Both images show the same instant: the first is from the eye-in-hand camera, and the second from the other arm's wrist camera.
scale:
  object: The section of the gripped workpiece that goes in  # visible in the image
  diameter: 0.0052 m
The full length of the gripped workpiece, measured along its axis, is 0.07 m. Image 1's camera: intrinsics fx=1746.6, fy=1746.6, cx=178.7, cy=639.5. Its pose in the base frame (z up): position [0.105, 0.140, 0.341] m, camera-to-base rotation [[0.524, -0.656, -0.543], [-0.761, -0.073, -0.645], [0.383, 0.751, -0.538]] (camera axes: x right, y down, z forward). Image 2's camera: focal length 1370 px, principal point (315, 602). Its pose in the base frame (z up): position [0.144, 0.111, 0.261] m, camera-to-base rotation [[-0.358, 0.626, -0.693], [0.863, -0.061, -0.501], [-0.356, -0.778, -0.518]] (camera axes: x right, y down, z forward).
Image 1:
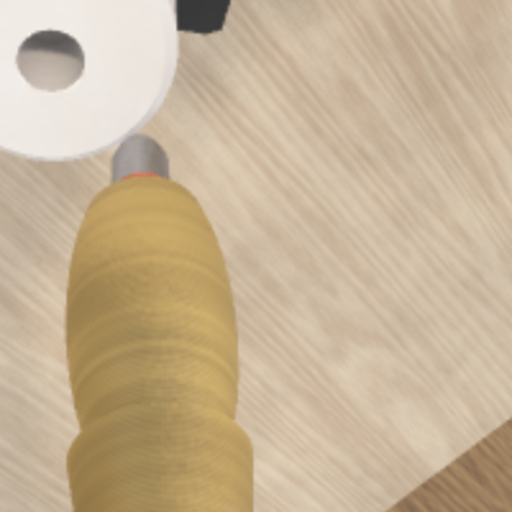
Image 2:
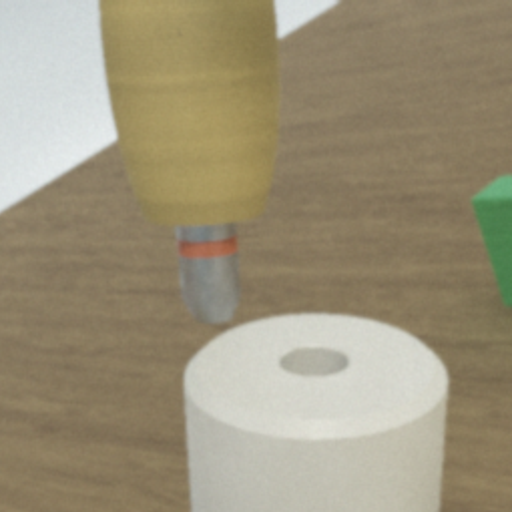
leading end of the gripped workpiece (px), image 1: (138, 147)
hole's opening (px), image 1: (50, 62)
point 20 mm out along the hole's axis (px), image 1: (48, 192)
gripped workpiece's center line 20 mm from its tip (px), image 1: (150, 312)
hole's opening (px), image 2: (314, 360)
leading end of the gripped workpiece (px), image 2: (213, 318)
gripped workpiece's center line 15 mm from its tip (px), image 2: (198, 143)
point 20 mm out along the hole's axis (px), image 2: (314, 123)
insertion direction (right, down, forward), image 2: [0.00, 0.81, 0.58]
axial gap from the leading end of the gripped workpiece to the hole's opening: 0.9 mm
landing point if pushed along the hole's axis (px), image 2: (214, 327)
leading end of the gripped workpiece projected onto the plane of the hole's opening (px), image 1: (138, 142)
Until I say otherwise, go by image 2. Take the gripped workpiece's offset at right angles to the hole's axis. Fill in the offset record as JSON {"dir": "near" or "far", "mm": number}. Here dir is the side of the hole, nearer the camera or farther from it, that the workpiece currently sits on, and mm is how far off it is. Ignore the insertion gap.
{"dir": "far", "mm": 7.0}
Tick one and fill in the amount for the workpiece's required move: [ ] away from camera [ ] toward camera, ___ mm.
Toward camera, 7.0 mm
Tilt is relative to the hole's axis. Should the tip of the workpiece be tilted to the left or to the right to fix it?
The tip should be tilted to the left.
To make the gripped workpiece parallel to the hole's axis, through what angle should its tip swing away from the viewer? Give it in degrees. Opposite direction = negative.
10
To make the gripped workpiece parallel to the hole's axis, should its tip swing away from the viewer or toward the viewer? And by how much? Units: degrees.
10° away
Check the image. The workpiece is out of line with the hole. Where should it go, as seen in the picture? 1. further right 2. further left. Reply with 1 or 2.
1
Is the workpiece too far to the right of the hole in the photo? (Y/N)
N
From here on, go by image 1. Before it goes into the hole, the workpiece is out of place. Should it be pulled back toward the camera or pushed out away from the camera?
Pulled back
